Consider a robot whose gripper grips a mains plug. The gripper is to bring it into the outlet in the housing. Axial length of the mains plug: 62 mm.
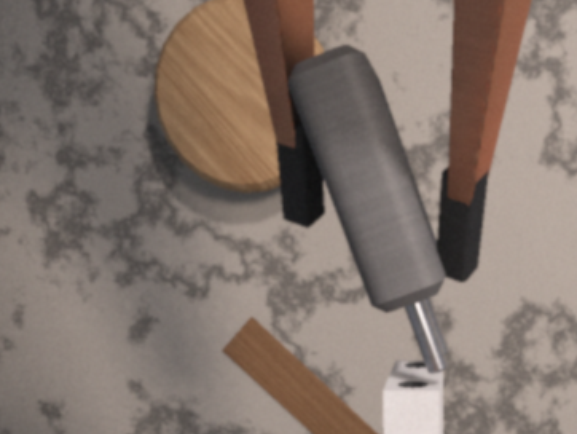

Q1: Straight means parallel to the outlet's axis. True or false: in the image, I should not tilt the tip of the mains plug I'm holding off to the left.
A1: False
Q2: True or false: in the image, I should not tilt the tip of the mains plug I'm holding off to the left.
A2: False
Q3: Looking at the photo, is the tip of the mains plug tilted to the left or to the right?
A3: To the right.
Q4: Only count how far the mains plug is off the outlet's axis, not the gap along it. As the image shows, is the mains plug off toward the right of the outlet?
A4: Yes
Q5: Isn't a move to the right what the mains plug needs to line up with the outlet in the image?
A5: No
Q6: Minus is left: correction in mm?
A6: -5.2 mm
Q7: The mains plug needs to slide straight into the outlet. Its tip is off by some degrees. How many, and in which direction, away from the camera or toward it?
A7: 2.8 degrees, toward the camera.
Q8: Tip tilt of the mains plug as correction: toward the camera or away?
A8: As correction, the tip should be tilted 2.8° away from the camera.
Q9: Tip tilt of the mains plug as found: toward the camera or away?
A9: As found, the tip is tilted 2.8° toward the camera.
